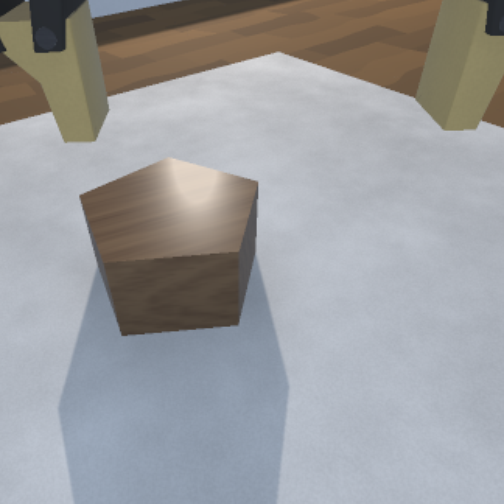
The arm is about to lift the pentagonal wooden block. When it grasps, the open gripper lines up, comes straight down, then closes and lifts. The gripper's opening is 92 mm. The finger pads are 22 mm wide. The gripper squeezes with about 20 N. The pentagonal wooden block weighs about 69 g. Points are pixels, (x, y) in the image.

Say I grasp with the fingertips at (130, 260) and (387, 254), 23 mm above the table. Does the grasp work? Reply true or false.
false
